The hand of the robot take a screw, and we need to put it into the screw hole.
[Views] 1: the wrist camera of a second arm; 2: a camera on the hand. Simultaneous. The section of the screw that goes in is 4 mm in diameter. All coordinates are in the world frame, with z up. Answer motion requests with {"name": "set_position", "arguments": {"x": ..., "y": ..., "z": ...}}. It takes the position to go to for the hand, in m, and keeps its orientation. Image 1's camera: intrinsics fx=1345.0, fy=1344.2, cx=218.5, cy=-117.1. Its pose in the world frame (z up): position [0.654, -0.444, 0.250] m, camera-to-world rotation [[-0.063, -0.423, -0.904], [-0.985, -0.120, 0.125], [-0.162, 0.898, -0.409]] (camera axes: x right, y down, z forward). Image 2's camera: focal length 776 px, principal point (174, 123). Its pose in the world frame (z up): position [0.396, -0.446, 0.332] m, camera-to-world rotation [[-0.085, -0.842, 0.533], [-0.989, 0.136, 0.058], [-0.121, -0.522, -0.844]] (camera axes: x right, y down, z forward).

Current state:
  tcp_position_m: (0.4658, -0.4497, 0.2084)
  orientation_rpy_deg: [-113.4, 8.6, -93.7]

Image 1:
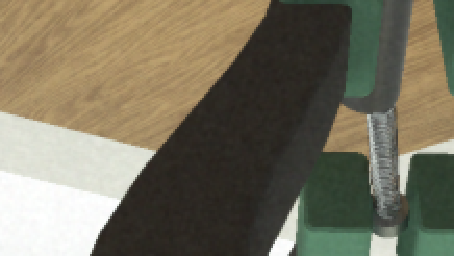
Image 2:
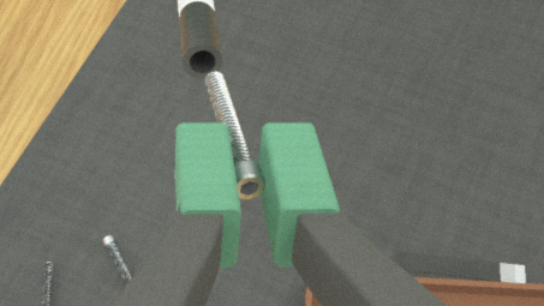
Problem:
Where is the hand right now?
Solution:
(0.4658, -0.4497, 0.2084)
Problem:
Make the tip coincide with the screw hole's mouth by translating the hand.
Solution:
{"name": "set_position", "arguments": {"x": 0.4706, "y": -0.4478, "z": 0.2082}}
